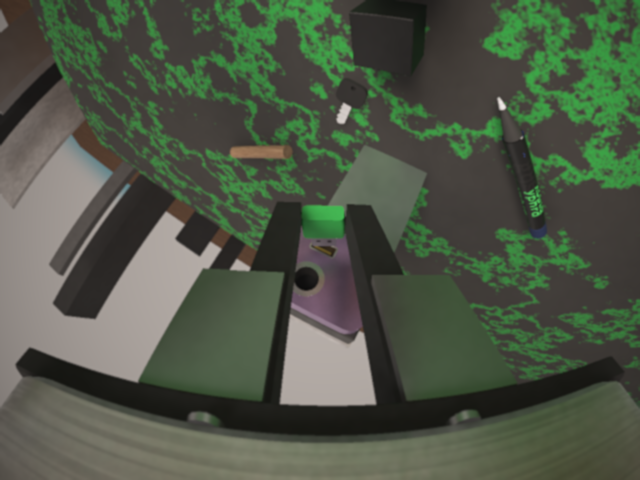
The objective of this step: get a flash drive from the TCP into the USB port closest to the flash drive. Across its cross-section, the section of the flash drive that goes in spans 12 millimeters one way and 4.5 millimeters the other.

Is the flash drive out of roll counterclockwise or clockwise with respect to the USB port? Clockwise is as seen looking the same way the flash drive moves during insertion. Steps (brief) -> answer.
Across its leading end, its midline runs from [312, 241] to [336, 241]
Matched to the USB port, that would run from [313, 236] to [335, 246]
So it's rolled about 26° counterclockwise
Answer: counterclockwise

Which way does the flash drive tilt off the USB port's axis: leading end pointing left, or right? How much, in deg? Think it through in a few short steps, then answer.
Leading end at [324, 241]
20 mm back along its center line: [323, 223]
If it were straight, that would be at [326, 223]
The difference has a component of 3.0 px left
At about 2.28 px/mm, that's 3.0 / 2.28 = 1.3 mm
Its rear end leans asin(1.3 / 20) = 4° that way, so its leading end points right
Answer: 4° right
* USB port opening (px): [323, 247]
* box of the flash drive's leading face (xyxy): [312, 237, 336, 246]
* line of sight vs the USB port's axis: 22°
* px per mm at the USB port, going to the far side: 1.8
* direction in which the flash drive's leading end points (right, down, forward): [0.02, 0.43, 0.90]
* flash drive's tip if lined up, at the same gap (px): [324, 242]
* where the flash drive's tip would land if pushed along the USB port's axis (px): [323, 247]
